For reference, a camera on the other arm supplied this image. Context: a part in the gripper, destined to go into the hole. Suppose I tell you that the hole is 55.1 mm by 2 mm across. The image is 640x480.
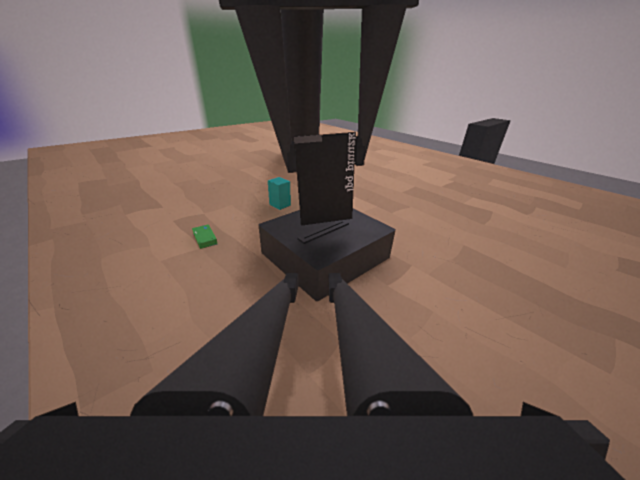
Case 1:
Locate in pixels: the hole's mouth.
[324, 229]
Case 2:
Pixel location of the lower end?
[326, 222]
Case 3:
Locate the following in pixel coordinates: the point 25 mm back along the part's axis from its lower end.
[326, 199]
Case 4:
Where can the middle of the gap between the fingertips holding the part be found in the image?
[326, 167]
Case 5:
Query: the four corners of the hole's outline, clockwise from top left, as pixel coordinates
[303, 237], [342, 221], [343, 222], [305, 238]
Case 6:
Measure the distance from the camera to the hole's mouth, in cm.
29.0 cm
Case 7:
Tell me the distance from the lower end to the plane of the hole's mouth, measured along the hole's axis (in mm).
12.3
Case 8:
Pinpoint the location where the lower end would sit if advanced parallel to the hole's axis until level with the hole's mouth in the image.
[326, 232]
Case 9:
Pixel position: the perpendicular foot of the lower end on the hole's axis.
[325, 219]
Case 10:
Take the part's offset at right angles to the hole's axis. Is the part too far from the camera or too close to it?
Too close to the camera, by 5.4 mm.
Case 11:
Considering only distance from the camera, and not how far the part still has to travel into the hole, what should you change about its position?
Move it farther from the camera
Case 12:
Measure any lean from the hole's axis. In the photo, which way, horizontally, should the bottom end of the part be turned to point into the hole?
Left
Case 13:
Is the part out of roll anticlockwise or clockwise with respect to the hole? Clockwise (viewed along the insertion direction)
clockwise
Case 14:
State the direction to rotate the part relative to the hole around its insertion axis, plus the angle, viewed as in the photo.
counterclockwise, 29°
